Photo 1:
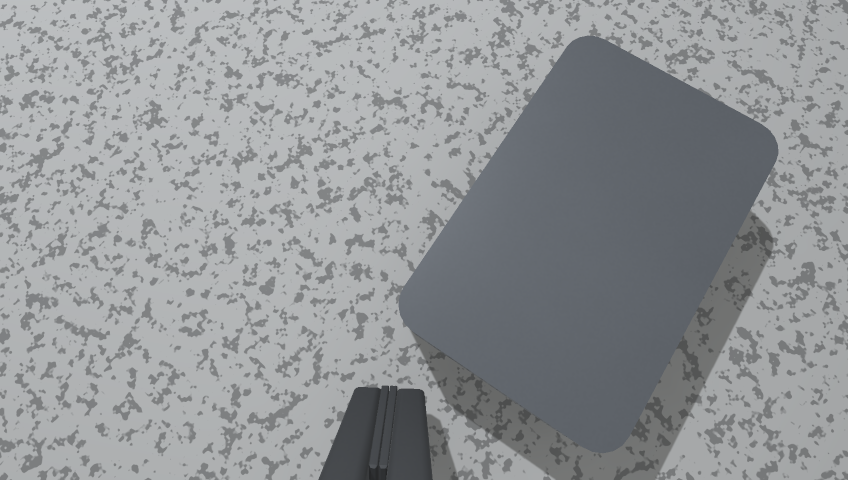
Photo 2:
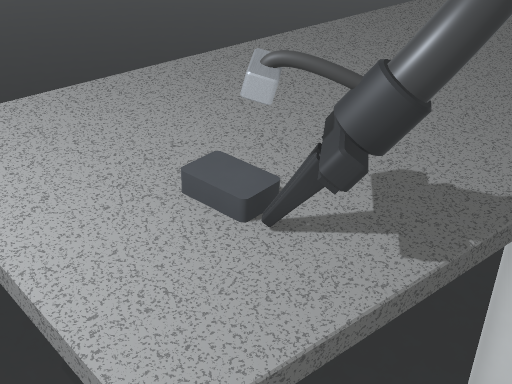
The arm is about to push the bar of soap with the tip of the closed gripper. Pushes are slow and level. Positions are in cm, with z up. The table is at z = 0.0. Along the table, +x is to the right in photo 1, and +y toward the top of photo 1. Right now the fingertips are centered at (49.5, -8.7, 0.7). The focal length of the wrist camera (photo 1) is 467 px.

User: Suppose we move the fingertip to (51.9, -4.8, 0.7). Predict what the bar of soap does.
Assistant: It slides, and turns clockwise by about 15° (seen from above).

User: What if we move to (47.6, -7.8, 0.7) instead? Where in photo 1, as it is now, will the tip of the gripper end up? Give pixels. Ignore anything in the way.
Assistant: (316, 366)

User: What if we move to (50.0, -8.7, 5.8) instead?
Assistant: (395, 437)

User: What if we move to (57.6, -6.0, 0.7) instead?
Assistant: (698, 295)
